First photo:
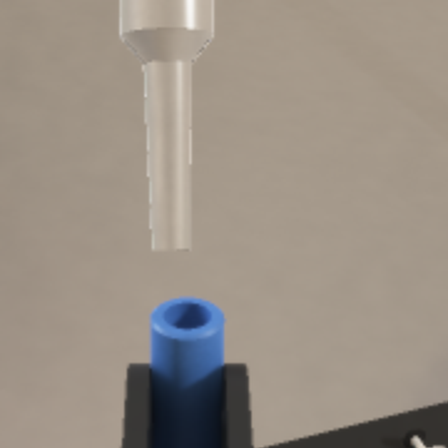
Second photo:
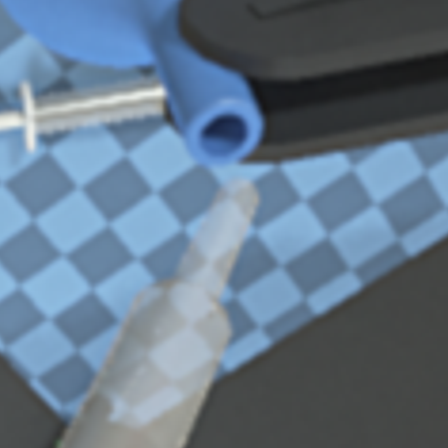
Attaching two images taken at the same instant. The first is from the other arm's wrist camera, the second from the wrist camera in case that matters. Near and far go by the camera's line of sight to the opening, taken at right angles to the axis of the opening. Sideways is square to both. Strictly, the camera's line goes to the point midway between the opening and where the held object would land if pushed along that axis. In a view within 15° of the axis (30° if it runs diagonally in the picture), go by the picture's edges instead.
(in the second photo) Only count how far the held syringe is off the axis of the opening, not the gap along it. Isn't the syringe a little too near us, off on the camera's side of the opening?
No

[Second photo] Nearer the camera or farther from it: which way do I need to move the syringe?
Nearer the camera.

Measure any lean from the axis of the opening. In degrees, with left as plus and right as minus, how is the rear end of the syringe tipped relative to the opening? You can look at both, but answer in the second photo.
+26°

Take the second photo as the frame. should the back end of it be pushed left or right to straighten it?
right

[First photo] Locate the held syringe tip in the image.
(171, 249)

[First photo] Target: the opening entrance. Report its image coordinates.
(187, 315)

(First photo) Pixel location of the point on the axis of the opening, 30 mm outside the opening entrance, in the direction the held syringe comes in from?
(187, 67)

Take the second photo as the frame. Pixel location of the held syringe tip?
(239, 195)

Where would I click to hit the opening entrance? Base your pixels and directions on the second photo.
(223, 135)

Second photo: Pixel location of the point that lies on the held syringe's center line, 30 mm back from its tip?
(161, 362)

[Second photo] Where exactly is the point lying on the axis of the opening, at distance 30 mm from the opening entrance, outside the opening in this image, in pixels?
(292, 302)

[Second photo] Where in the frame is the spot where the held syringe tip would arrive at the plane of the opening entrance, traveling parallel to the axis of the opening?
(220, 149)

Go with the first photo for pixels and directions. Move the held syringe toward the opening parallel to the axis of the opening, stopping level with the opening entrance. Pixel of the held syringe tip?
(171, 315)
